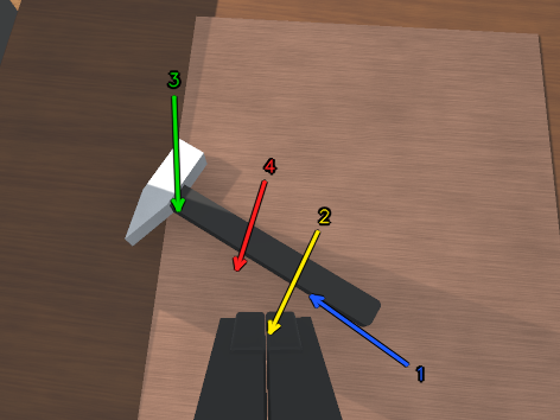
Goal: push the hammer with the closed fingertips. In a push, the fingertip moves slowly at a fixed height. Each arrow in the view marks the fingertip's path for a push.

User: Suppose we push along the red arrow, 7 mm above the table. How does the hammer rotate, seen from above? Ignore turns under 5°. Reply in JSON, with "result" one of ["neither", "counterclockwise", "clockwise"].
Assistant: {"result": "clockwise"}
